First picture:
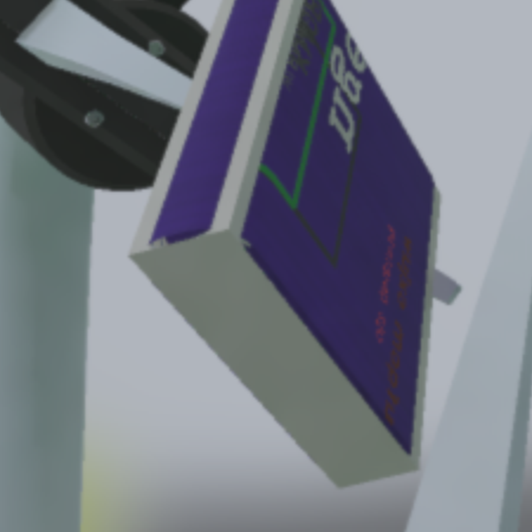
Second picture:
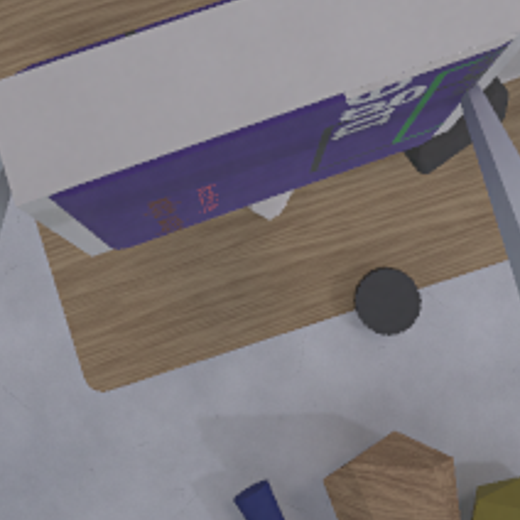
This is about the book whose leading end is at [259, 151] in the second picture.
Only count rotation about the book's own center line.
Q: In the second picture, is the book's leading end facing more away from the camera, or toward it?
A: away
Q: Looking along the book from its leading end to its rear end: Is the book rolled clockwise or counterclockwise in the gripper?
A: clockwise
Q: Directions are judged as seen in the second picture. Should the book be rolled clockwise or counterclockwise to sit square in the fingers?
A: clockwise
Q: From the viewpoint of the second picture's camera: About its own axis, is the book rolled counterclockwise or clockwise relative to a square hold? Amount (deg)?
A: counterclockwise, 19°
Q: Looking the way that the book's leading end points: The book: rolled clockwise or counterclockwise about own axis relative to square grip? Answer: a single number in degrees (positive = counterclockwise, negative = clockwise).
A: 19
